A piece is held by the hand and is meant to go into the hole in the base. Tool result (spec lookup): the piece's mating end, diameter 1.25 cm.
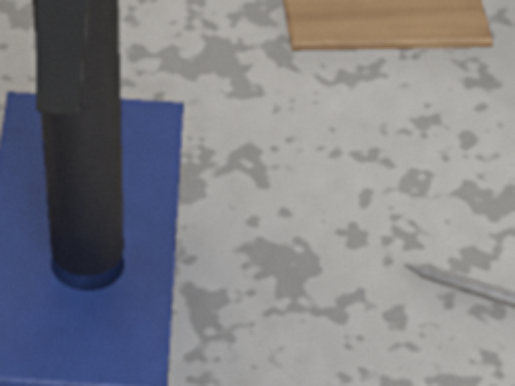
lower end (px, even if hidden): (87, 252)
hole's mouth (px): (87, 263)
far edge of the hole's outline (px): (88, 236)
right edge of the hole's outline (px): (124, 264)
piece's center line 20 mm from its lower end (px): (83, 173)
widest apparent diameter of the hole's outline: 75 px
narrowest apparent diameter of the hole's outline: 54 px
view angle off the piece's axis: 38.8°
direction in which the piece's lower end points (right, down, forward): [0.04, 0.56, 0.83]
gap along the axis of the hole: 2.8 mm
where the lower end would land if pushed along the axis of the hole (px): (87, 263)
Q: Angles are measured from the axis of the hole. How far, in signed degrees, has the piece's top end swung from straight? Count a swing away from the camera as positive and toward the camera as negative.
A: -4.5°
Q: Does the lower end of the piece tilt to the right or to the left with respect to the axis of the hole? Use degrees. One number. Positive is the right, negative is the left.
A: 2.8
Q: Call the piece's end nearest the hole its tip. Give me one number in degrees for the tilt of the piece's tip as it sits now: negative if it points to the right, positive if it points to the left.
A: -2.8°
